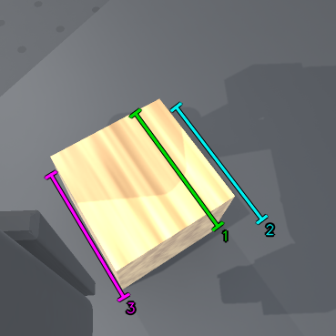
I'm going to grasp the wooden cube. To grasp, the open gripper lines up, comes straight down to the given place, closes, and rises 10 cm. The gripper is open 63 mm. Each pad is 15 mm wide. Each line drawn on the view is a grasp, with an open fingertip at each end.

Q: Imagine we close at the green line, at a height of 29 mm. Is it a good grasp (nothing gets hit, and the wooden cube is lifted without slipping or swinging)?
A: Yes
